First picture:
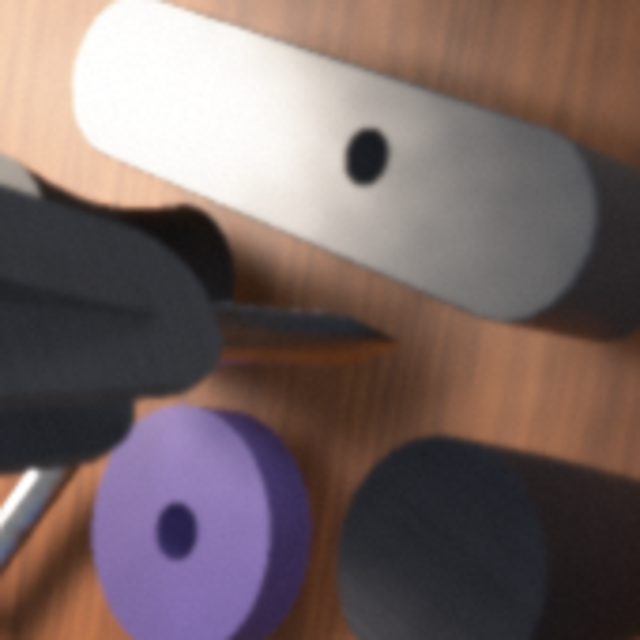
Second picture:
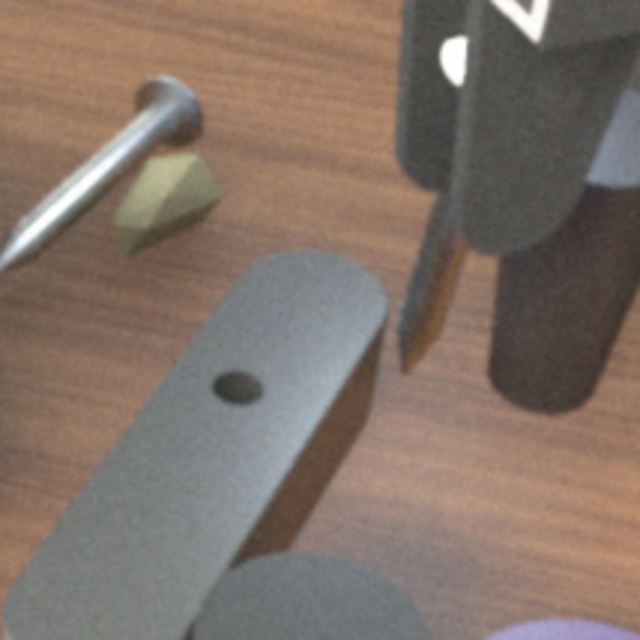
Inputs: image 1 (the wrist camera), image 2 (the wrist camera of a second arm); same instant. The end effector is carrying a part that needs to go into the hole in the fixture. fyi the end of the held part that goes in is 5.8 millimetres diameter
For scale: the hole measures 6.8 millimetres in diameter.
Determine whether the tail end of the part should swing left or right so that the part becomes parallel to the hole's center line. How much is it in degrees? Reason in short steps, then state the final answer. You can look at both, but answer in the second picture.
Leading end at (404, 374)
20 mm back along its center line: (437, 266)
If it were straight, that would be at (427, 255)
The difference has a component of 11.3 px right
At about 8.2 px/mm, that's 11.3 / 8.2 = 1.4 mm
Its tail end leans asin(1.4 / 20) = 4° that way, so its leading end points left
Answer: left, 4°
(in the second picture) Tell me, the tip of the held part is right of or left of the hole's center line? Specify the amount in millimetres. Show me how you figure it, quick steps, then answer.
Leading end at (404, 374), hole at (238, 388)
Gap along the axis ≈ 0.2 mm
Pushed straight in, it lands at (404, 375)
Its miss has a component of 162.2 px right
Scale that way ≈ 7.76 px/mm
Offset = 162.2 / 7.76 = 20.9 mm
Answer: right, 20.9 mm
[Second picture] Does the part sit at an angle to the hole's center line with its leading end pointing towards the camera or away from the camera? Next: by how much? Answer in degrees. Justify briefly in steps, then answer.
Leading end at (404, 374)
20 mm back along its center line: (437, 266)
If it were straight, that would be at (427, 255)
The difference has a component of 8.5 px towards the camera
At about 4.98 px/mm, that's 8.5 / 4.98 = 1.7 mm
Its tail end leans asin(1.7 / 20) = 5° that way, so its leading end points away from the camera
Answer: away, 5°
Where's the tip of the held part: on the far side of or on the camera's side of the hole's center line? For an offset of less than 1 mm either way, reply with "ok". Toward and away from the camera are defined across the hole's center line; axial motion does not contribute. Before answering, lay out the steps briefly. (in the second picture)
The second picture: leading end at (404, 374), hole at (238, 388)
The first picture: leading end at (397, 343), hole at (366, 156)
Let g be the gap along the axis, d the offset away from the second picture's camera, and s the offset to the right in the second picture
s ≈ 20.9 mm
In the second picture it looks 4.4 mm out along the axis: 0.74 g + 0.67 d - 0.04 s = 4.4
In the first picture it looks -9.1 mm out along the axis: 0.67 g - 0.72 d - 0.19 s = -9.1
Solving: g = 0.3 mm, d = 7.4 mm
Answer: far side
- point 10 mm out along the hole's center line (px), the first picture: (306, 136)
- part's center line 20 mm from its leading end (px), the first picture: (257, 335)
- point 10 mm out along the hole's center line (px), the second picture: (245, 330)
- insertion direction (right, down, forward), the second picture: [-0.03, 0.74, 0.68]
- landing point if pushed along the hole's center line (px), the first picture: (398, 344)
